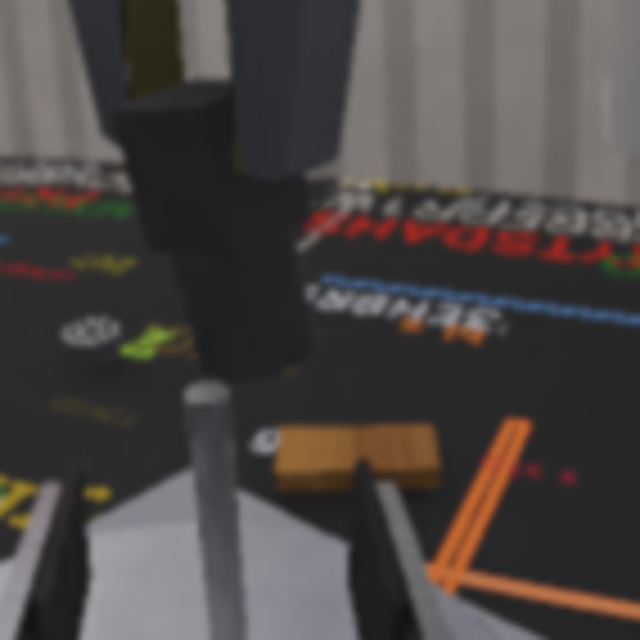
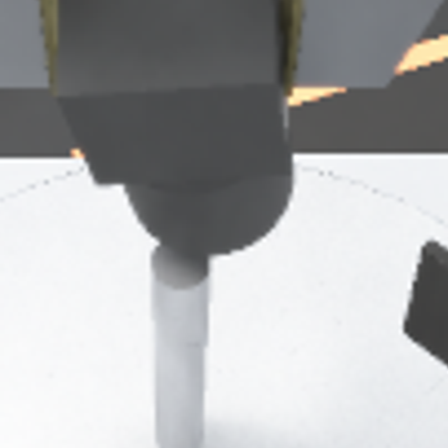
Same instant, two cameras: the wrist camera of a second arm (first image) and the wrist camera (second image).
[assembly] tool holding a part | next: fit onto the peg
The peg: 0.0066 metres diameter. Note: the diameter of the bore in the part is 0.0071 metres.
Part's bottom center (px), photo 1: x=258, y=352
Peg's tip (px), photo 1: x=206, y=392
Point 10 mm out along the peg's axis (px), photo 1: x=201, y=331
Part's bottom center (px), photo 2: x=210, y=178
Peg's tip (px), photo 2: x=180, y=261
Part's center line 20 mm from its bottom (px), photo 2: x=189, y=103
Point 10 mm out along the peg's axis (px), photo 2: x=181, y=220
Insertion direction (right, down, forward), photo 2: [0.02, 0.53, 0.85]
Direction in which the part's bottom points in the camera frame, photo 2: [0.14, 0.44, 0.89]
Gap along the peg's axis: 4.5 mm
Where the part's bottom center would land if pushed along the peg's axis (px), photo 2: x=209, y=197
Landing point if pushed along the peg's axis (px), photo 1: x=259, y=379
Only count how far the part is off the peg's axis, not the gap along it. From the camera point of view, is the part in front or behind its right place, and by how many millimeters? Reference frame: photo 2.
Behind, 7.9 mm
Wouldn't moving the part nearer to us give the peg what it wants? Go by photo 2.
Yes
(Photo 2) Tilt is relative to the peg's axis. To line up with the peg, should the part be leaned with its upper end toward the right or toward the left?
Its upper end should be leaned toward the right.
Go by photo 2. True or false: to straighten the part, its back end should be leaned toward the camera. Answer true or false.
false
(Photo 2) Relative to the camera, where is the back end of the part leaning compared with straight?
Toward the camera
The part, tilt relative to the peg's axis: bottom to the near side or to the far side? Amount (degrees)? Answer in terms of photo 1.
1 degree to the near side
